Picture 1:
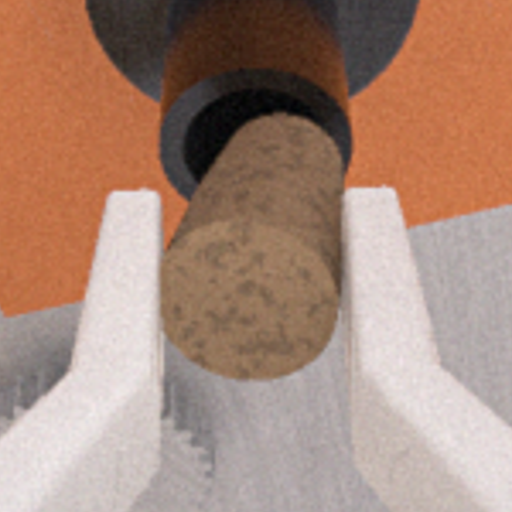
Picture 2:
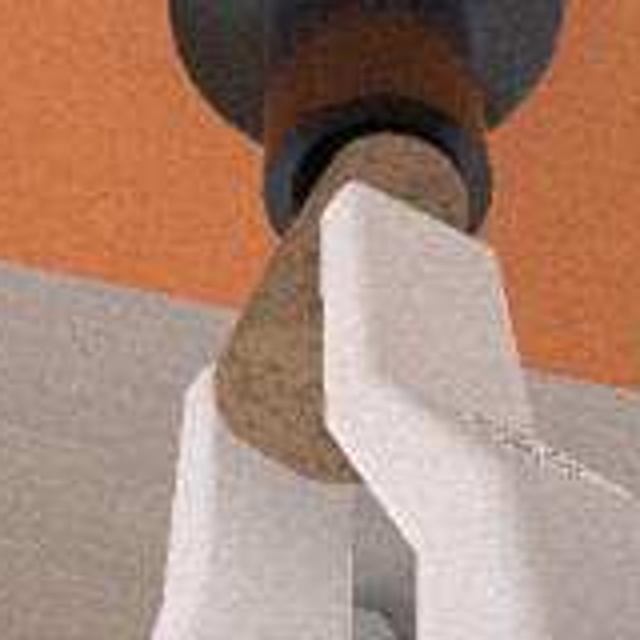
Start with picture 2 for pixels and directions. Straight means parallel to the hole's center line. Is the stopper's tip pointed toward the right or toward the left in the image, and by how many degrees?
Toward the right, 15.3°
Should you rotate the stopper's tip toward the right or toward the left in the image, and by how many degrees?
Toward the left, 15.3°
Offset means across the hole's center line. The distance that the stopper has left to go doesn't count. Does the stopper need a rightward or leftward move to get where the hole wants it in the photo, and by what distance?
Leftward, 2 mm
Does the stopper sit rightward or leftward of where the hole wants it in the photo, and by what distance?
Rightward, 2 mm
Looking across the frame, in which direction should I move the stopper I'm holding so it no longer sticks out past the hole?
To the left.
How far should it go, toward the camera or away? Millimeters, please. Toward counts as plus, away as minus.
-3 mm
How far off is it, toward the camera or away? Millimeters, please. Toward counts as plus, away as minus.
+3 mm
